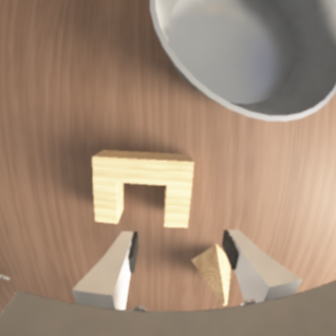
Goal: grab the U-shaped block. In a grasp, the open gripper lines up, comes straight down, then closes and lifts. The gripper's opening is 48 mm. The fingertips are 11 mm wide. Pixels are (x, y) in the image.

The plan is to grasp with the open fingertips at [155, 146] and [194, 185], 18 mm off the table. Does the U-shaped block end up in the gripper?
No
